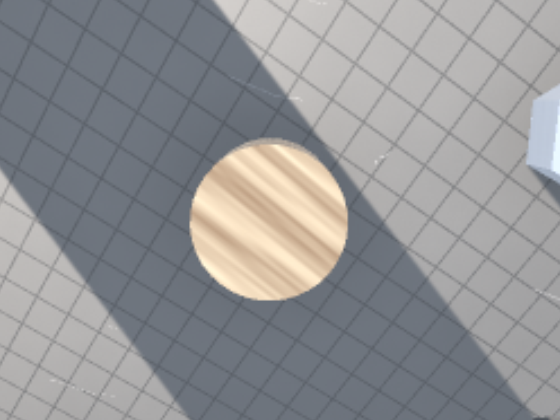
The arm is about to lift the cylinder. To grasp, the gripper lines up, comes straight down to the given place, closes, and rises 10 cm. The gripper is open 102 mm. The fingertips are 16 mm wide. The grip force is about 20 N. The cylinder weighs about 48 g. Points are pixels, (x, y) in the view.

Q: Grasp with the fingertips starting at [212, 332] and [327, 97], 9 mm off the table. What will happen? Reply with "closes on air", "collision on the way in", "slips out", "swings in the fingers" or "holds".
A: holds
